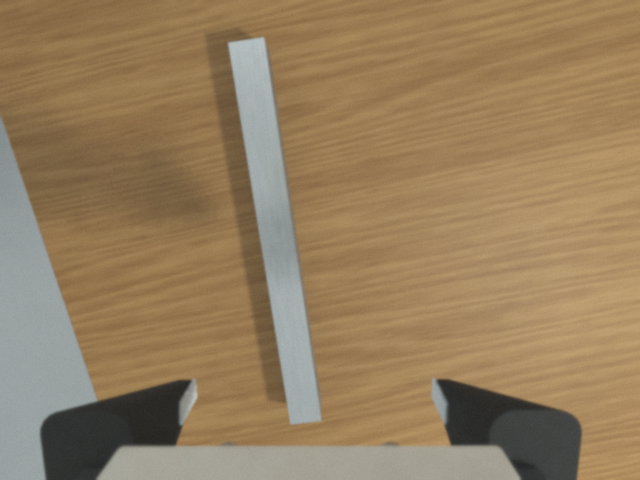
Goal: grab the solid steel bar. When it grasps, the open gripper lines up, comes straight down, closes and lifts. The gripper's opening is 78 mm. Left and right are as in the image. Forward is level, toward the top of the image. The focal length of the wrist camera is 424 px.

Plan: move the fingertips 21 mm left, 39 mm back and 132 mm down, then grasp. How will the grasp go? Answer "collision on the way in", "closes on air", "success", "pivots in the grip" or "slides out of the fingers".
pivots in the grip

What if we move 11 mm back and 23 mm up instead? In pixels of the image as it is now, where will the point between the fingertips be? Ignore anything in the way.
(312, 466)

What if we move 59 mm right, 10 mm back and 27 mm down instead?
(463, 376)

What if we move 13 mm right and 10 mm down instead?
(351, 373)

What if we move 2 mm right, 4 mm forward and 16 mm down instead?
(319, 355)
